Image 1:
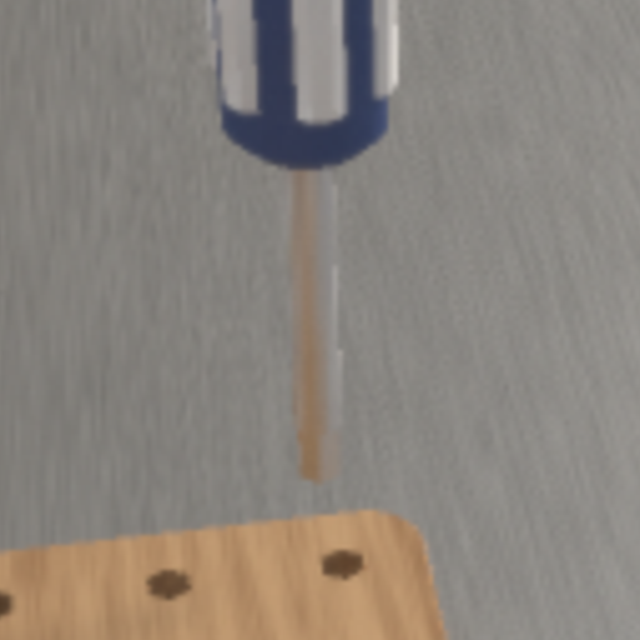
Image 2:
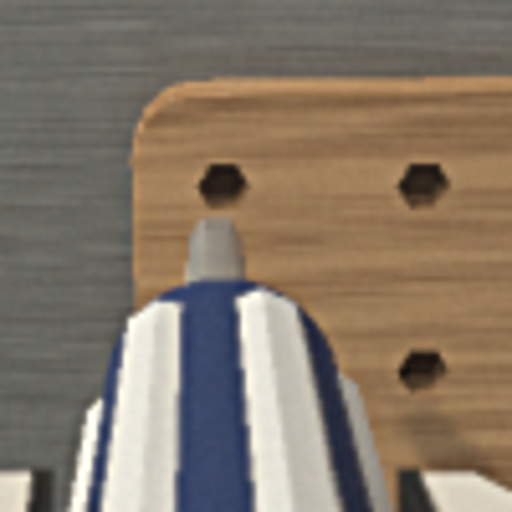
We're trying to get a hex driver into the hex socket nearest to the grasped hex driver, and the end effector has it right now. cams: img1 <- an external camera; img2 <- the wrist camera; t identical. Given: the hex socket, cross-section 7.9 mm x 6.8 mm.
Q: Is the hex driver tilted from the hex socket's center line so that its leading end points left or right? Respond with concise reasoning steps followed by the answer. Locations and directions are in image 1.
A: Leading end at [319, 470]
50 mm back along its center line: [308, 205]
If it were straight, that would be at [298, 202]
The difference has a component of 9.8 px right
At about 6.99 px/mm, that's 9.8 / 6.99 = 1.4 mm
Its tail end leans asin(1.4 / 50) = 2° that way, so its leading end points left
=> Left
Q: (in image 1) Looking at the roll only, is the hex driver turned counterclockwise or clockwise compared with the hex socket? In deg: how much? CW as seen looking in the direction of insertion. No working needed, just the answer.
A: Clockwise, 2°
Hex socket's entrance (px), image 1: [342, 564]
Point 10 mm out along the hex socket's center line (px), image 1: [339, 517]
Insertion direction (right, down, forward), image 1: [-0.02, 0.75, 0.66]
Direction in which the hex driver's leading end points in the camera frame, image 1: [-0.05, 0.74, 0.67]
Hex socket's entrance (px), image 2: [223, 187]
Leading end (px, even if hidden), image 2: [215, 238]
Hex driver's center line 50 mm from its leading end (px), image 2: [220, 348]
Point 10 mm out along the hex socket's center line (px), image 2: [223, 204]
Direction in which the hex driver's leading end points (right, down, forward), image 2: [0.05, -0.13, 0.99]
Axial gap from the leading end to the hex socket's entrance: 19.3 mm
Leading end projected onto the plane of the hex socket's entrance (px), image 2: [216, 204]
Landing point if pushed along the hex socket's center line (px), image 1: [326, 561]
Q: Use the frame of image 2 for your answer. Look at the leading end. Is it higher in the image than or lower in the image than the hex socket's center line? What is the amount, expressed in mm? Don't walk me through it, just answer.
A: Lower, 2.6 mm
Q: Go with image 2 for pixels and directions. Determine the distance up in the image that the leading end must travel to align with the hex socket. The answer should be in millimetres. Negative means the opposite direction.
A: +2.6
